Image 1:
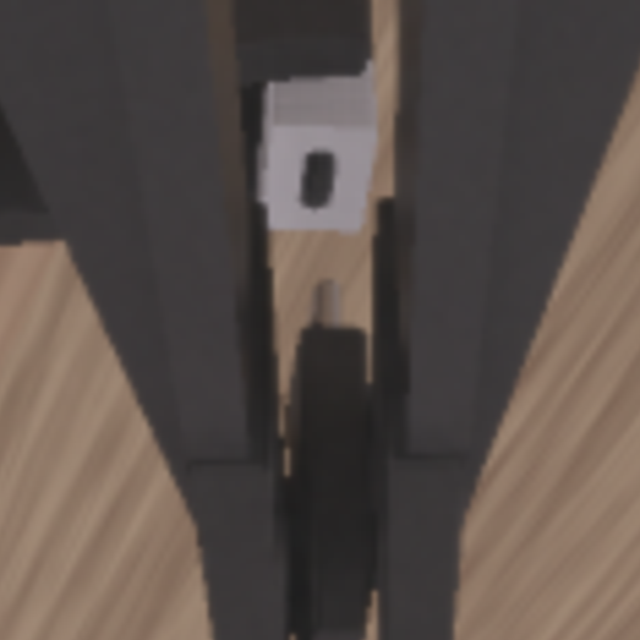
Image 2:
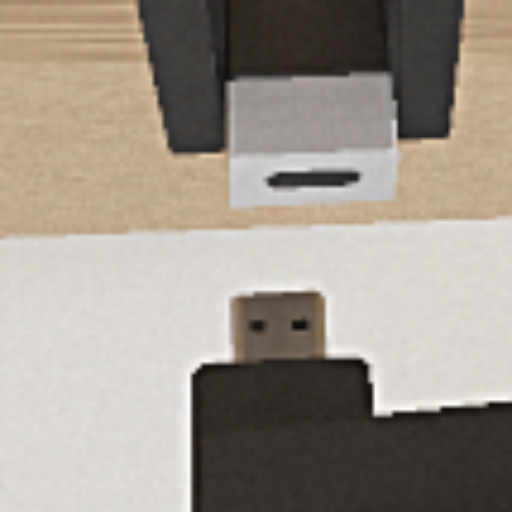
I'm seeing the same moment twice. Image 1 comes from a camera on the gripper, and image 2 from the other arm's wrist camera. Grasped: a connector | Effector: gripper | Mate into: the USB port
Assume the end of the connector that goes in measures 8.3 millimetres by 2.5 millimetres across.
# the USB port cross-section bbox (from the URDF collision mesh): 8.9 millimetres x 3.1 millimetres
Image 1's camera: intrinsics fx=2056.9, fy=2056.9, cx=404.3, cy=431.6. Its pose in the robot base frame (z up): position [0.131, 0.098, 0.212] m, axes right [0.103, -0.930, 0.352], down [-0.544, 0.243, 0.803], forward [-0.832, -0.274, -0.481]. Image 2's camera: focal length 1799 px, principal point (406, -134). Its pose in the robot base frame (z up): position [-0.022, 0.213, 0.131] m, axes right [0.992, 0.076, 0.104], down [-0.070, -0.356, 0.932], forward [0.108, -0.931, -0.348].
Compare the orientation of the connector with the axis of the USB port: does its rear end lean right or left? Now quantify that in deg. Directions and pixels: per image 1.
0 degrees
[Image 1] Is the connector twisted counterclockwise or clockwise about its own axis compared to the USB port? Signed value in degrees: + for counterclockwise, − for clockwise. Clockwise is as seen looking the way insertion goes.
-1
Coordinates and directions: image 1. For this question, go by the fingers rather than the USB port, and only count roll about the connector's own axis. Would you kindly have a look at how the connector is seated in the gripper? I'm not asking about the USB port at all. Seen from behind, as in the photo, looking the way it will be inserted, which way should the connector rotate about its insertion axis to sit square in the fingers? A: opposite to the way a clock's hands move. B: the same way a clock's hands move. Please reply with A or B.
A
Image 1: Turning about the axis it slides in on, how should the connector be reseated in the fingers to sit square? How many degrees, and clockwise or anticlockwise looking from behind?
7 degrees anticlockwise
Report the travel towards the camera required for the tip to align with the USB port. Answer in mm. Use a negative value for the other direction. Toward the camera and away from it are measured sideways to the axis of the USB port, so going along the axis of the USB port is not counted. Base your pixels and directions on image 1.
+3.8
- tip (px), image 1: (323, 304)
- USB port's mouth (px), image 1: (317, 180)
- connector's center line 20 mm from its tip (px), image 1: (329, 496)
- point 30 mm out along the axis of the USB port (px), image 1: (326, 462)
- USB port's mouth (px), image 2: (313, 179)
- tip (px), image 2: (276, 296)
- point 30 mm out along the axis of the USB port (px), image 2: (333, 505)
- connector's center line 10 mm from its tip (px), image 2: (281, 406)
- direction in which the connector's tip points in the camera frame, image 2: [-0.09, -0.78, 0.62]
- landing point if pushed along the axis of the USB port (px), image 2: (271, 184)
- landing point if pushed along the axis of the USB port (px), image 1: (320, 205)
